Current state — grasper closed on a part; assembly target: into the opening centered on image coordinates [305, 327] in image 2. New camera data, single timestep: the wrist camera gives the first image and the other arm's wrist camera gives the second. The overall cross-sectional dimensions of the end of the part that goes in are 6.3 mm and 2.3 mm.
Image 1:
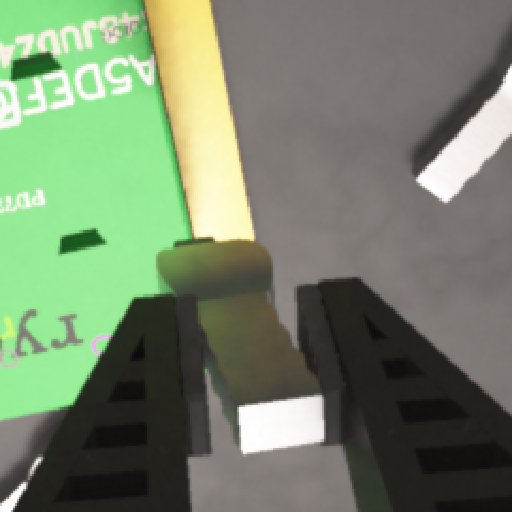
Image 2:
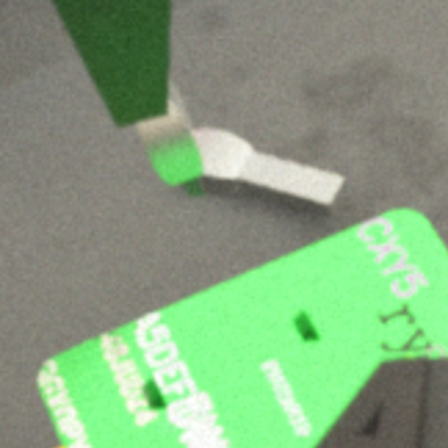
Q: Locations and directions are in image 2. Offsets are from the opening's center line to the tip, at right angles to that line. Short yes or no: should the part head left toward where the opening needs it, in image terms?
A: No

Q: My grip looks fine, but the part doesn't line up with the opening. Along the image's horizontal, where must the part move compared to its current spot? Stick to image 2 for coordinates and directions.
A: To the right of it.

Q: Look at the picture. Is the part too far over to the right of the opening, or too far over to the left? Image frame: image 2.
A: left

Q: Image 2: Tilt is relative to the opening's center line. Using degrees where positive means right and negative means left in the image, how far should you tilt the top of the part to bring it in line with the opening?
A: 5°

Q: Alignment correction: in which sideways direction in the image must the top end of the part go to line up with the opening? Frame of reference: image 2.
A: Right

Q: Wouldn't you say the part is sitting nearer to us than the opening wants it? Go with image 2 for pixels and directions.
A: No

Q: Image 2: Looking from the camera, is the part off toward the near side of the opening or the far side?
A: Far side

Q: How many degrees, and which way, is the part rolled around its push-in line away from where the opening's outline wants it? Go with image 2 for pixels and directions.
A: 7° clockwise.

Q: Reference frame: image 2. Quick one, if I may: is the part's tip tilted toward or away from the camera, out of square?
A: Toward
